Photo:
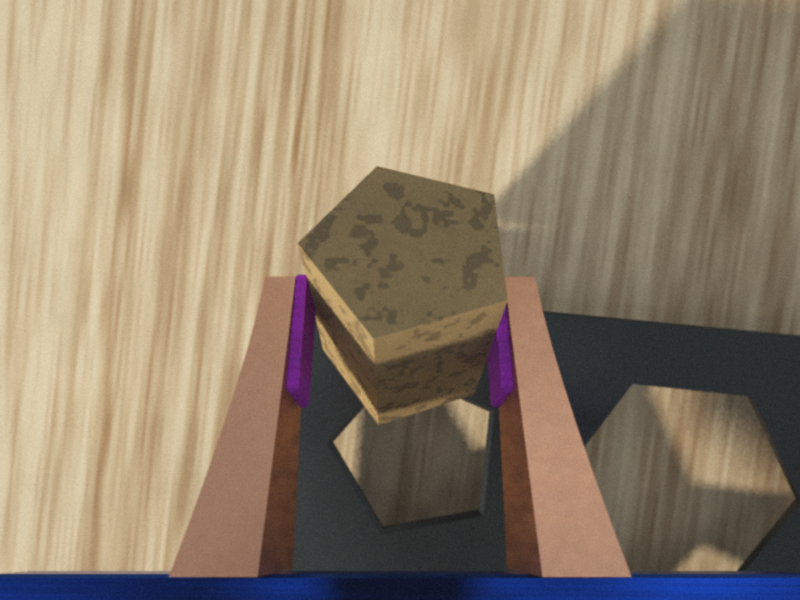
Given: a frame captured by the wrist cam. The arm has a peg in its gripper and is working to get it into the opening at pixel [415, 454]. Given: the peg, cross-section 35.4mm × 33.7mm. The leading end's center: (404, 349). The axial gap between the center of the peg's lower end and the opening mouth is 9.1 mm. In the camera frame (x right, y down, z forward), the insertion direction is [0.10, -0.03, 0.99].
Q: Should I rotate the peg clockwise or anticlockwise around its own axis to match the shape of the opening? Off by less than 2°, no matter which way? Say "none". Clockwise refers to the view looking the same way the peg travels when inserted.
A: clockwise
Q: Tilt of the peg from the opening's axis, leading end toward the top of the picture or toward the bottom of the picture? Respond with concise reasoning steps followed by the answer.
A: Leading end at (404, 349)
30 mm back along its center line: (408, 276)
If it were straight, that would be at (388, 371)
The difference has a component of 92.2 px toward the top of the picture
At about 5.61 px/mm, that's 92.2 / 5.61 = 16.4 mm
Its tail end leans asin(16.4 / 30) = 33° that way, so its leading end points toward the bottom of the picture
=> down
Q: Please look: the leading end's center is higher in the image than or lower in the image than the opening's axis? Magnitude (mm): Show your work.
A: Leading end at (404, 349), opening at (415, 454)
Gap along the axis ≈ 9.1 mm
Pushed straight in, it lands at (408, 344)
Its miss has a component of 109.5 px toward the top of the picture
Scale that way ≈ 4.02 px/mm
Offset = 109.5 / 4.02 = 27.2 mm
=> 27.2 mm higher
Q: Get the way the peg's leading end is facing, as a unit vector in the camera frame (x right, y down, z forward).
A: [-0.01, 0.52, 0.85]
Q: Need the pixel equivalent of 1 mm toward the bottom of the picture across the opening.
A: 4.0
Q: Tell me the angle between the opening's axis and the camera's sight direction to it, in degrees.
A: 18
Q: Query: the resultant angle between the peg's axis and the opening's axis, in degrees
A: 34
